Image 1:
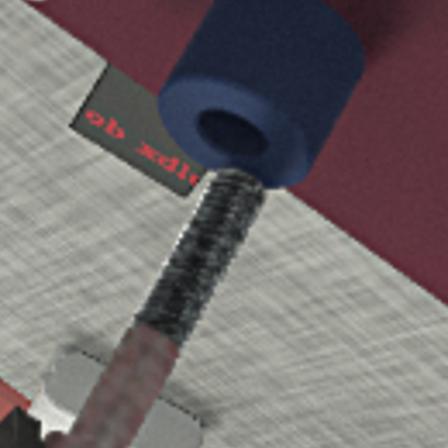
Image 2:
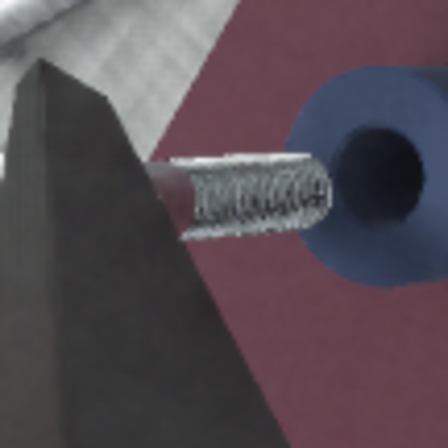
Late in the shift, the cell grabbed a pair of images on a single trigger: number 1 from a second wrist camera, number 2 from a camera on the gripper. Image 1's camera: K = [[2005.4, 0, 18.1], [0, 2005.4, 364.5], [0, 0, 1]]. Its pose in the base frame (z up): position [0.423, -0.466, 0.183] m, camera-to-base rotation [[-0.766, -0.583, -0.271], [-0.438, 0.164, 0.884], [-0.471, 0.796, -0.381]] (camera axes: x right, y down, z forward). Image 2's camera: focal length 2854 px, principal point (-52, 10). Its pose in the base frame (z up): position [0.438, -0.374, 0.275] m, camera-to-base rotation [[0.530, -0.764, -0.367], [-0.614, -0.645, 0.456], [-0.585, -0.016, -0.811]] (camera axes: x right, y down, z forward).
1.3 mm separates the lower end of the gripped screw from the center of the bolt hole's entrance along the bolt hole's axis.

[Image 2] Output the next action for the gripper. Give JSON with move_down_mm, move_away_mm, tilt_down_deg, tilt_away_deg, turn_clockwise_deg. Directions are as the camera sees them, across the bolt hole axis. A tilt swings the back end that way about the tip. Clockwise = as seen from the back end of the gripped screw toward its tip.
{"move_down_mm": -0.7, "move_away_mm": -6.0, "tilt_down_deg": 0, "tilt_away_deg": 0, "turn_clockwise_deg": 0}
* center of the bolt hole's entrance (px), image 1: (232, 136)
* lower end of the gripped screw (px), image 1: (241, 185)
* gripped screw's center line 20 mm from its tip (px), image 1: (153, 341)
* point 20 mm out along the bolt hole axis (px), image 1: (141, 294)
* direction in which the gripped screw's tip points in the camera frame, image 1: [0.47, -0.80, 0.38]
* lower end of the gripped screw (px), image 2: (300, 191)
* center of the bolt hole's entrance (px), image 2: (377, 176)
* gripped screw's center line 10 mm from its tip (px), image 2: (234, 196)
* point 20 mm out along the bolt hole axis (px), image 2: (246, 185)
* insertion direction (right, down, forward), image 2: [0.59, 0.02, 0.81]
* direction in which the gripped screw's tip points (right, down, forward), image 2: [0.59, 0.02, 0.81]
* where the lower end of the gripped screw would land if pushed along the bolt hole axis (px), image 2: (308, 190)
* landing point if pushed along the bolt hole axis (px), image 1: (247, 175)
